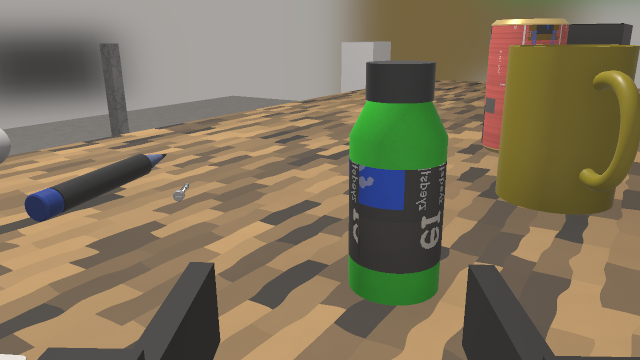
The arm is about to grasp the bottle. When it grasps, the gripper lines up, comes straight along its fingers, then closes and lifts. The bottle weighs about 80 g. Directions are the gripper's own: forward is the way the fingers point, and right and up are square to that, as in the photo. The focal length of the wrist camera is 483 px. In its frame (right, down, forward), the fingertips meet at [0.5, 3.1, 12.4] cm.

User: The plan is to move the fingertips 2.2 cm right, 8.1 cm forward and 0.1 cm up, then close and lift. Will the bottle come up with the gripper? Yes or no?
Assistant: No

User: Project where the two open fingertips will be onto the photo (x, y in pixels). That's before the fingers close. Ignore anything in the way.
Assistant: [316, 196] and [469, 197]
